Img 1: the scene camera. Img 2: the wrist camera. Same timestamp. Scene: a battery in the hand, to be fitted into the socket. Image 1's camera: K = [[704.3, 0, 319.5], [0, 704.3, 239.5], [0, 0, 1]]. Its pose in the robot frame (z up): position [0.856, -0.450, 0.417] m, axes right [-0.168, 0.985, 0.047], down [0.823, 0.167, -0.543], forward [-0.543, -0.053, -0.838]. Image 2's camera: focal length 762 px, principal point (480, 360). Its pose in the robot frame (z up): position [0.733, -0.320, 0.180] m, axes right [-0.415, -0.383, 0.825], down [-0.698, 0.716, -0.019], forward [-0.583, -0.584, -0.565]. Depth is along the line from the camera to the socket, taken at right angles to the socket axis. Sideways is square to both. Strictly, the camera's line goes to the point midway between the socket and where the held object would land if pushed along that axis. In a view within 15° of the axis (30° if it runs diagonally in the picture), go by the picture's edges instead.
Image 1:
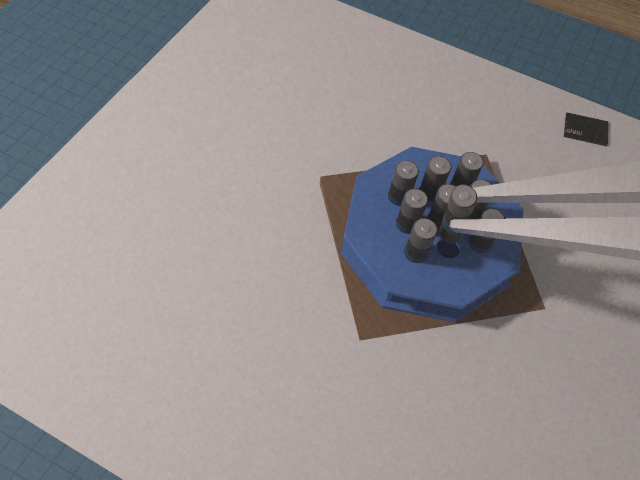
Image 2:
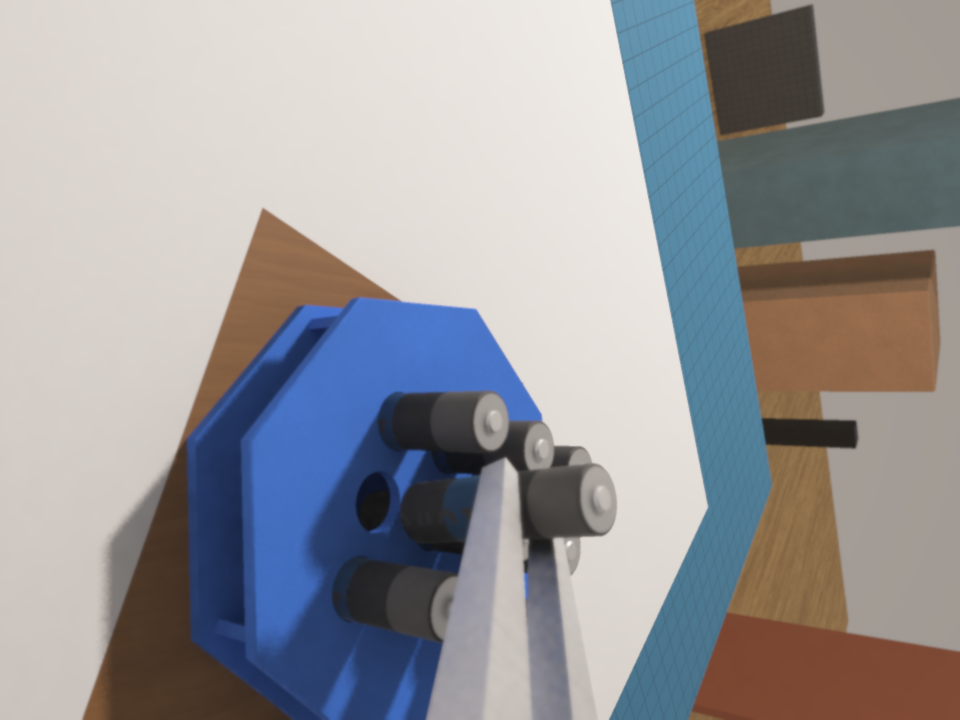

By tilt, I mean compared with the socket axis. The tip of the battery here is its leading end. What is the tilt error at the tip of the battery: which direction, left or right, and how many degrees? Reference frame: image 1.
Right, 2.1°
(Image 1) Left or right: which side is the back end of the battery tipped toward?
Left
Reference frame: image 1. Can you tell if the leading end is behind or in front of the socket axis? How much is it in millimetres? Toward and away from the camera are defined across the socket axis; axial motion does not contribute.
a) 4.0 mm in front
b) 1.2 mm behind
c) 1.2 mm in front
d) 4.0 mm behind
d
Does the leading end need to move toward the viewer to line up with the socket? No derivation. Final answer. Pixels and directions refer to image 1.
Yes
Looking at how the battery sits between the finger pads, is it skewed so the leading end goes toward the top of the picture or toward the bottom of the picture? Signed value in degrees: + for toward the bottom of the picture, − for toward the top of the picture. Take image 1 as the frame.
-0.8
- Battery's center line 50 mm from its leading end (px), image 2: (599, 499)
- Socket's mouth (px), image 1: (448, 247)
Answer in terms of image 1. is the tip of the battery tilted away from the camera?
yes
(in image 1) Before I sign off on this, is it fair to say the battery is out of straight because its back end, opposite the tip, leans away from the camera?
No
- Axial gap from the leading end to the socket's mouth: 10.2 mm
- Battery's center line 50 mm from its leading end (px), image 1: (464, 195)
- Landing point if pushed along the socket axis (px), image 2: (390, 509)
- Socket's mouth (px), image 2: (378, 502)
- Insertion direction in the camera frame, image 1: [-0.06, 0.48, 0.87]
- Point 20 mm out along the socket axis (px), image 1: (455, 231)
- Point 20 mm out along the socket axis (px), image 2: (440, 508)
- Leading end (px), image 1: (451, 232)
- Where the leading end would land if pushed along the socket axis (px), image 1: (447, 240)
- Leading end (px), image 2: (420, 512)
